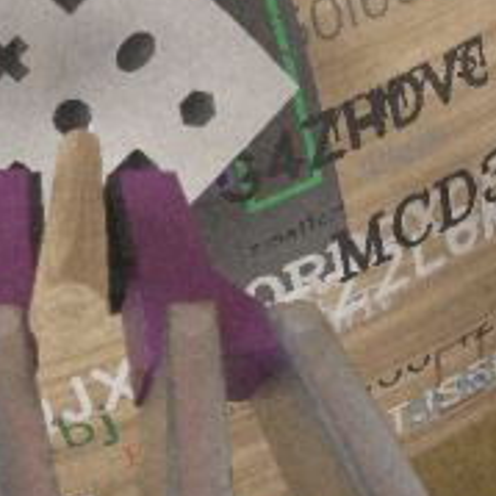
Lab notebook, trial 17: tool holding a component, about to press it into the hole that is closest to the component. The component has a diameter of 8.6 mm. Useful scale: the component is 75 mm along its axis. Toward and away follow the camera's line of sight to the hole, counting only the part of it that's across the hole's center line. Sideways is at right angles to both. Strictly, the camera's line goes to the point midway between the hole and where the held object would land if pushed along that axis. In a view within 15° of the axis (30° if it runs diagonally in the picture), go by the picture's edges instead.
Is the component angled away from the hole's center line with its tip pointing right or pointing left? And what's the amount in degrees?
6 deg right
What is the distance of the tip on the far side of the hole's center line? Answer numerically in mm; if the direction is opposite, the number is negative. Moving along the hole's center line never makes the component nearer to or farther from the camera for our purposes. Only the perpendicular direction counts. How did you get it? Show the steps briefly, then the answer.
Tip at [79, 150], hole at [72, 118]
Gap along the axis ≈ 21.3 mm
Pushed straight in, it lands at [67, 117]
Its miss has a component of 4.0 px closer to the camera
Scale that way ≈ 4.15 px/mm
Offset = 4.0 / 4.15 = 1.0 mm
So: -1.0
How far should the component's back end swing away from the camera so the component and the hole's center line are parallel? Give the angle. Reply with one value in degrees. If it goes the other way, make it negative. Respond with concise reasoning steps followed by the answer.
If it were straight, the component would be seen about 22° from end-on
It's seen about 14° from end-on
Its back end leans 22 - 14 = 8° closer to the camera, so its tip points farther from the camera
So: 8
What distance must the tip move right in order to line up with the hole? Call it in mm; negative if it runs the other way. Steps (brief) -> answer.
Tip at [79, 150], hole at [72, 118]
Gap along the axis ≈ 21.3 mm
Pushed straight in, it lands at [67, 117]
Its miss has a component of 4.7 px left
Scale that way ≈ 4.44 px/mm
Offset = 4.7 / 4.44 = 1.1 mm
So: 1.1
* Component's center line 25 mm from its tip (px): [77, 186]
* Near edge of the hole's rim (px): [66, 101]
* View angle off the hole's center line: 20 deg
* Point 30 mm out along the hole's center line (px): [92, 168]
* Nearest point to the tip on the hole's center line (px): [86, 152]
